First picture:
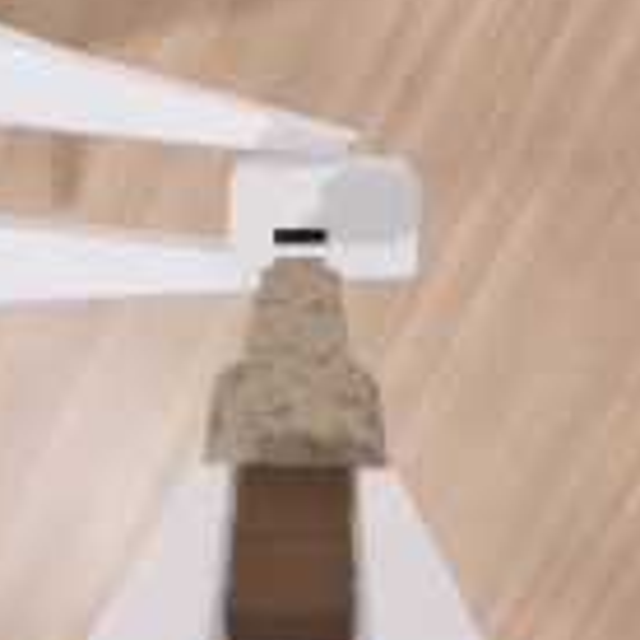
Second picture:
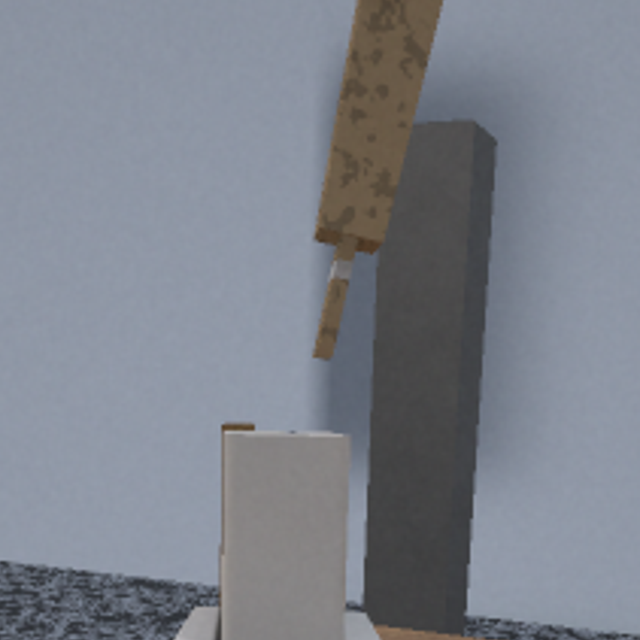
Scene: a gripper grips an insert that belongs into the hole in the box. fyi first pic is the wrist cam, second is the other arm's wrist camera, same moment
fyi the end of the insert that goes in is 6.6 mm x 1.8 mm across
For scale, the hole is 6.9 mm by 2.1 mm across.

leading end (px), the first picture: [300, 263]
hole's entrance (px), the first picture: [301, 237]
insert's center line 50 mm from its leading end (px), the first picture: [295, 421]
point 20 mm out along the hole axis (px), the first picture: [299, 254]
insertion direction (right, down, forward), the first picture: [0.00, -0.28, 0.96]
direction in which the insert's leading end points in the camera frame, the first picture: [0.00, -0.46, 0.89]
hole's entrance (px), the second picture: [299, 433]
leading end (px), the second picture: [322, 357]
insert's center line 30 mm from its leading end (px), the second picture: [382, 76]
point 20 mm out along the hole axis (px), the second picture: [303, 249]
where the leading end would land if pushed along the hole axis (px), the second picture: [320, 434]
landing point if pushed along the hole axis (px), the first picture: [301, 255]
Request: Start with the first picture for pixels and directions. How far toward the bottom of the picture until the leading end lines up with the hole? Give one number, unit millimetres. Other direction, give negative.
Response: -2
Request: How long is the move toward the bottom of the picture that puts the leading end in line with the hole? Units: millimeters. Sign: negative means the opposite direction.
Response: -2
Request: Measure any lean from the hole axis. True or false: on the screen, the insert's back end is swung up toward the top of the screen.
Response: False
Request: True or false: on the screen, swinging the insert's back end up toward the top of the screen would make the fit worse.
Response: False
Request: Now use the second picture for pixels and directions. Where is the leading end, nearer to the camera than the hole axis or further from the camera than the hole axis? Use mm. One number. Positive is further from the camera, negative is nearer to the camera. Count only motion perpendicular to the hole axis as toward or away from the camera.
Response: 0
